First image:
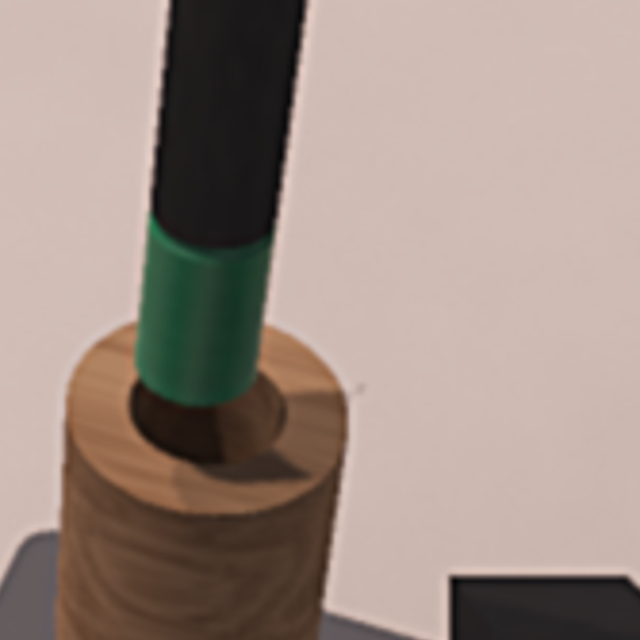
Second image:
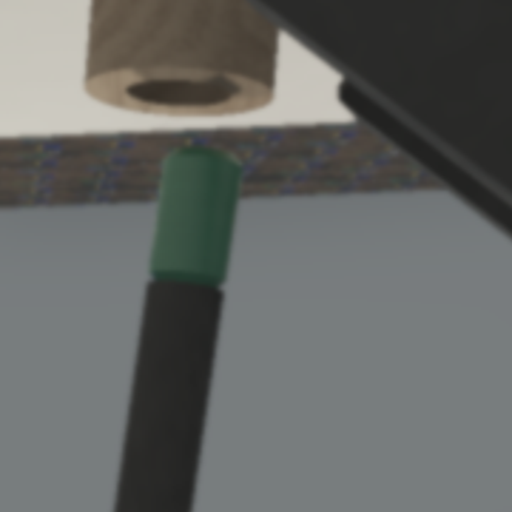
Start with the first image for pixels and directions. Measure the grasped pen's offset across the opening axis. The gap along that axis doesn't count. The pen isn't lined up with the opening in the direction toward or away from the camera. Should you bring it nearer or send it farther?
Farther
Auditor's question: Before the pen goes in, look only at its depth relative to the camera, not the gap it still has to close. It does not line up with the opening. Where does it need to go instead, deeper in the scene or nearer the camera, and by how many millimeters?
Deeper in the scene, 2.9 mm
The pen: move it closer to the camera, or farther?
Farther
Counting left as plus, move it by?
-1.0 mm
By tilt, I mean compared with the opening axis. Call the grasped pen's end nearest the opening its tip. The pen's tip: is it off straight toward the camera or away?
Toward, by 3°.
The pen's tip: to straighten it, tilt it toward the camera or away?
Away, by 3°.
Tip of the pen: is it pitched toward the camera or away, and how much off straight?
Toward, 3°
